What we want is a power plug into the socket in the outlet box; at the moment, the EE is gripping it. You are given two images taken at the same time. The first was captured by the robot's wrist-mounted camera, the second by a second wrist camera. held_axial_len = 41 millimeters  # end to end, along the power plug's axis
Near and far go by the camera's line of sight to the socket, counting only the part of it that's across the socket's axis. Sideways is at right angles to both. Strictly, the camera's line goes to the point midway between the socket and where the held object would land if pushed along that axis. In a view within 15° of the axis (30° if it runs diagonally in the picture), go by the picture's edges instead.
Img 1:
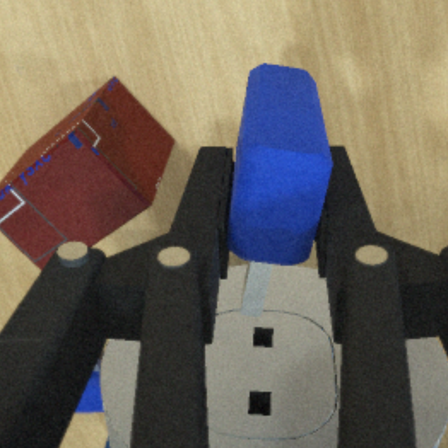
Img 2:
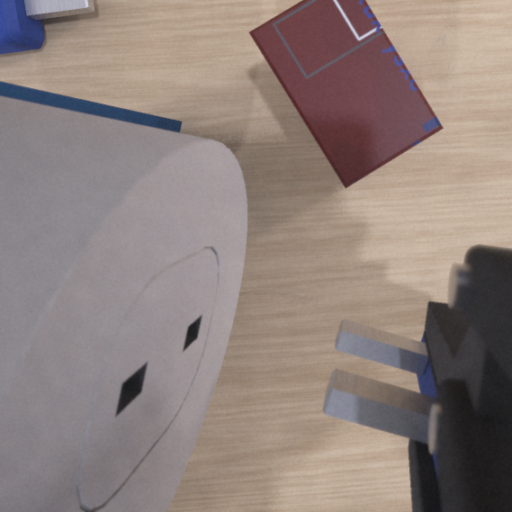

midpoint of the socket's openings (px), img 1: (261, 368)
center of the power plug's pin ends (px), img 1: (251, 274)
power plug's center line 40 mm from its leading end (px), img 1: (285, 106)
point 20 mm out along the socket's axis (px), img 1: (267, 308)
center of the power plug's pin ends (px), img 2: (333, 357)
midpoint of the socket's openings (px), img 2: (166, 356)
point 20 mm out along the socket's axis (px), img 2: (284, 377)
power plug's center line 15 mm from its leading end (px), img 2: (413, 381)
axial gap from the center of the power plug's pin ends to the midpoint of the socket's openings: 27.5 mm
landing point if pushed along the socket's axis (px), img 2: (178, 328)
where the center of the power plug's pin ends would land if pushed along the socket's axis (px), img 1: (245, 359)
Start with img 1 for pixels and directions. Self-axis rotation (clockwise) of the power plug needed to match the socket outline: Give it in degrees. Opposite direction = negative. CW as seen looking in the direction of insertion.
+1
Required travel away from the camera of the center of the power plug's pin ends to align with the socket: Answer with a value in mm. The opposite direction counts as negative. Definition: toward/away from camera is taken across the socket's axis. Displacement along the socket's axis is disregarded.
-2.6
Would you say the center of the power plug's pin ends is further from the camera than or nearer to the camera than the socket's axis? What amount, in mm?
further, 2.6 mm
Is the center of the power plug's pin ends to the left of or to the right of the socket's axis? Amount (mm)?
left, 3.8 mm
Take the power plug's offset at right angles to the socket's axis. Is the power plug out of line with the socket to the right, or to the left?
left
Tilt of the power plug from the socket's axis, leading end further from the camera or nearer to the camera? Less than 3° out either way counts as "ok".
ok
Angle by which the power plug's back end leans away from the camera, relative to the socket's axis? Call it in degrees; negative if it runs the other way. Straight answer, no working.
+1
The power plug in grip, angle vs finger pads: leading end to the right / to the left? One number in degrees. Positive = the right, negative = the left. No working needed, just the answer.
-10
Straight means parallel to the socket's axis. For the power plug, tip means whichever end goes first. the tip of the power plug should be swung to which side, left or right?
right
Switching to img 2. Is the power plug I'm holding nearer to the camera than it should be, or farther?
It's farther than it should be.
